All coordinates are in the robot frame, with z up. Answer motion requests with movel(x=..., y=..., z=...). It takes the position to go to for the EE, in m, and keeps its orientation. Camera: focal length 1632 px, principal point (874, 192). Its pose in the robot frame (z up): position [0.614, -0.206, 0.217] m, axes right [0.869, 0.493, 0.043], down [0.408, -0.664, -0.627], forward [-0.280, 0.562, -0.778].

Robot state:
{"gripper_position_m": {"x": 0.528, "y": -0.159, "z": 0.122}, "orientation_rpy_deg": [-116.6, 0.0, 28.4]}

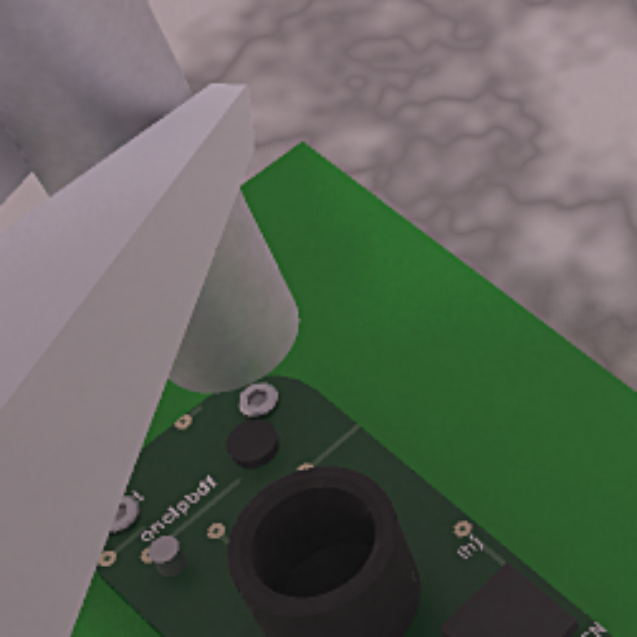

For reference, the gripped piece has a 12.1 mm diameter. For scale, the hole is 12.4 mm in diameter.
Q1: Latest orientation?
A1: [-116.6, 0.0, 28.4]
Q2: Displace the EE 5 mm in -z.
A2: movel(x=0.528, y=-0.159, z=0.117)
